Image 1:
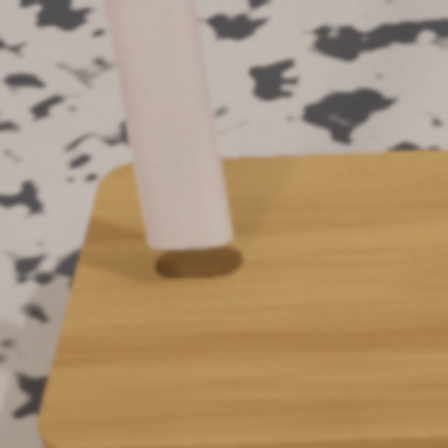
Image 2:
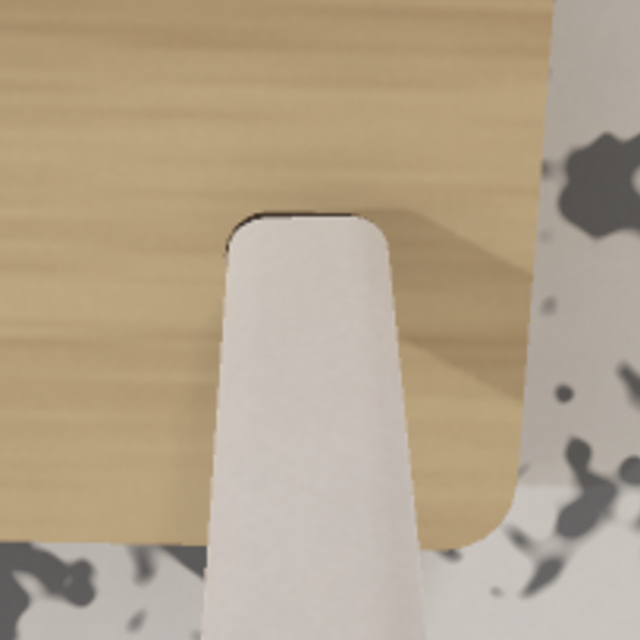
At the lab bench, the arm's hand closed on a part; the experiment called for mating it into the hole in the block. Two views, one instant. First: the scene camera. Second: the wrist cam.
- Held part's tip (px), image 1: (190,239)
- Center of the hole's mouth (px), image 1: (199,262)
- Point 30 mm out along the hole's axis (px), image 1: (160,107)
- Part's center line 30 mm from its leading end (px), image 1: (158,55)
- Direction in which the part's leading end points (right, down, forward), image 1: [0.05, 0.84, 0.54]
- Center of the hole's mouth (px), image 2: (306,257)
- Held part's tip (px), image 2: (308,254)
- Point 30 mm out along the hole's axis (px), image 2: (309,348)
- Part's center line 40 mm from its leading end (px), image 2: (312,549)
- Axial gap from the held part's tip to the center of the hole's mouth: 6 mm
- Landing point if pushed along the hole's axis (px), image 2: (307,240)
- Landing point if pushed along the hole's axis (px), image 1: (197,268)

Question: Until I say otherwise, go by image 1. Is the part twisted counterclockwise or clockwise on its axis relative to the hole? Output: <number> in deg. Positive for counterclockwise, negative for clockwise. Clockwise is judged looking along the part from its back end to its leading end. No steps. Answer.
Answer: 3

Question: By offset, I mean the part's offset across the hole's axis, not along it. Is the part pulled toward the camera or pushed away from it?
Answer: pulled

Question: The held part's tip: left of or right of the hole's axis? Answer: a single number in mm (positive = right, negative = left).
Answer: 0

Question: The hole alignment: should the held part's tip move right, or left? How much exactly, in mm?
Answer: 0 mm

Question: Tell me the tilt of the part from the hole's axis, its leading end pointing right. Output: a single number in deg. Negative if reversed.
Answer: -4

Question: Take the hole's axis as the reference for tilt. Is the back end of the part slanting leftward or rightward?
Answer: It slants rightward.

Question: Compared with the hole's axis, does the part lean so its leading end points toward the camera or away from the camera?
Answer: Toward

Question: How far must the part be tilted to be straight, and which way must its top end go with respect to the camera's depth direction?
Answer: 15 degrees, top end toward the camera
